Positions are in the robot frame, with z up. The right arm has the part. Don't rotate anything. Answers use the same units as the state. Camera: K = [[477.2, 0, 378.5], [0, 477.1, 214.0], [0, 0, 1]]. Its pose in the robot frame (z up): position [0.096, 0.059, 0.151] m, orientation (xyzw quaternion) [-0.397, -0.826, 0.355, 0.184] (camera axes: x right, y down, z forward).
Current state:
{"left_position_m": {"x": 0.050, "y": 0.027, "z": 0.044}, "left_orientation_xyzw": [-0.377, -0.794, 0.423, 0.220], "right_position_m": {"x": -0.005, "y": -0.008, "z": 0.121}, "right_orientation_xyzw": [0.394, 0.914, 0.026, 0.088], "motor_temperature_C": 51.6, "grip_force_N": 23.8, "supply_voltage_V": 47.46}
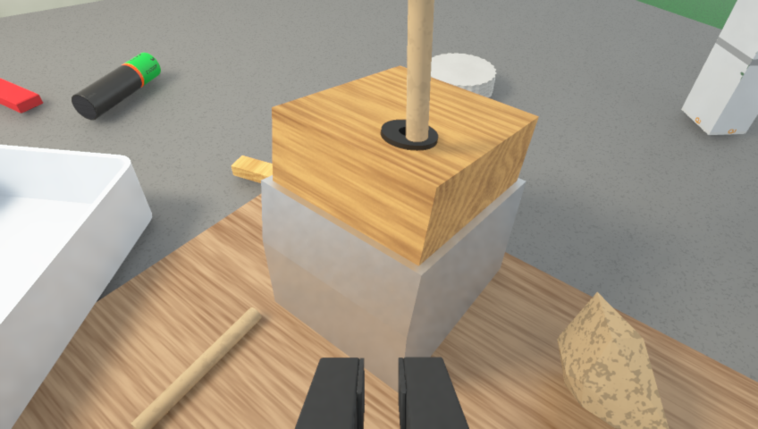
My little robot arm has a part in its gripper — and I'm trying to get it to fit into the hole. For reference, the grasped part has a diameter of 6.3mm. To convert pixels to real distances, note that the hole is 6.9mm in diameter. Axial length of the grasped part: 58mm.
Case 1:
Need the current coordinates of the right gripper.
{"x": -0.005, "y": -0.008, "z": 0.121}
